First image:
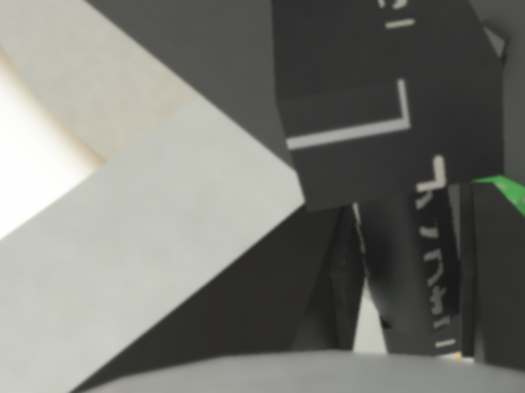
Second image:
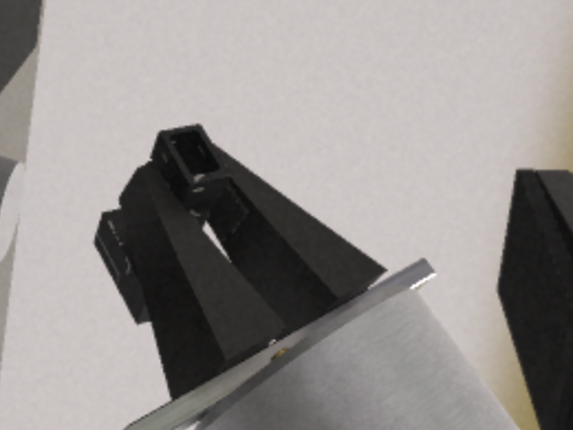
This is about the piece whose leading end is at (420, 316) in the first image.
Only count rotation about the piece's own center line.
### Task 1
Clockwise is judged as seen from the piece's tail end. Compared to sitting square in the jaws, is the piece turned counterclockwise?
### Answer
Yes
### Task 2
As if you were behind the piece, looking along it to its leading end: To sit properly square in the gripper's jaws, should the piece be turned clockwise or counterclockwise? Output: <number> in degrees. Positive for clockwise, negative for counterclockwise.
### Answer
12
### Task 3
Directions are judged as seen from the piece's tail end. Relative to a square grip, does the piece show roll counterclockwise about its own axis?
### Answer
Yes
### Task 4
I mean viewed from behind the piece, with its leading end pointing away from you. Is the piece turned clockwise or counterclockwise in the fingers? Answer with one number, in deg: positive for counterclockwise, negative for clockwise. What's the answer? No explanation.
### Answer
12
